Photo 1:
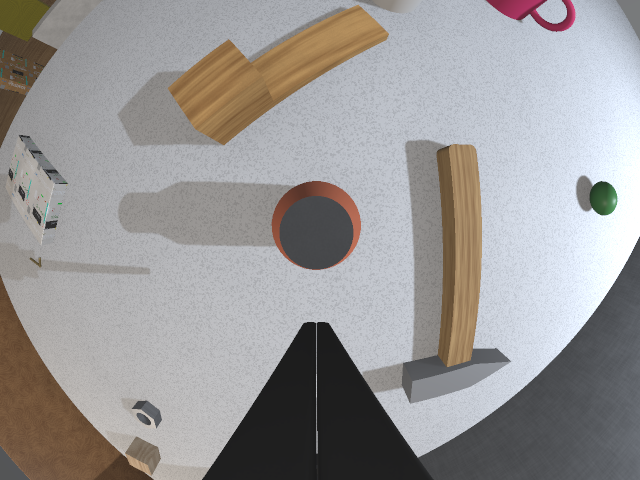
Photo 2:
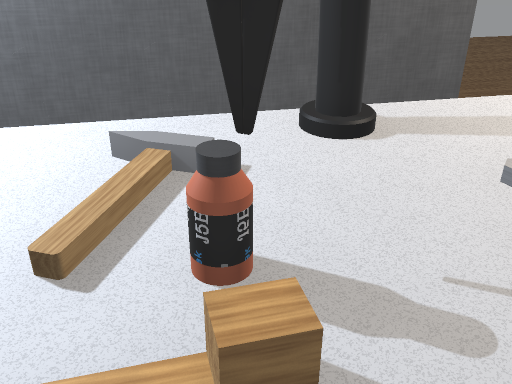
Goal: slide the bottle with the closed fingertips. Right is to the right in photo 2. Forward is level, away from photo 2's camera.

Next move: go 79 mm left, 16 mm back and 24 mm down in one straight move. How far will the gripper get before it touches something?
All the way
